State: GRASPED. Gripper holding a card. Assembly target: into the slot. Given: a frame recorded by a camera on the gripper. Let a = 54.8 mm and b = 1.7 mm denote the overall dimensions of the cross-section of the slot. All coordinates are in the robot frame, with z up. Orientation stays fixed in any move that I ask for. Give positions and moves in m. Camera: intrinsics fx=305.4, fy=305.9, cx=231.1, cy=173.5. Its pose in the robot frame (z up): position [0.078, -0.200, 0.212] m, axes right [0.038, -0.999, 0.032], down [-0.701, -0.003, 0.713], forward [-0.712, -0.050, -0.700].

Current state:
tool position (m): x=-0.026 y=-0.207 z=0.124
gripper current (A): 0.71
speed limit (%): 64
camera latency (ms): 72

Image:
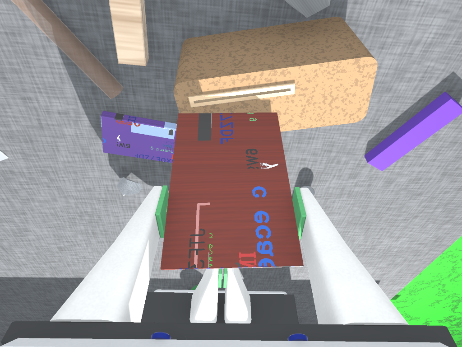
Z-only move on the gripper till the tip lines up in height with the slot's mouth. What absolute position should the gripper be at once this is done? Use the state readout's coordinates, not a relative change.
x=-0.026 y=-0.207 z=0.113

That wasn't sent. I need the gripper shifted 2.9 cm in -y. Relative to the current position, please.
x=0.000 y=-0.029 z=0.000
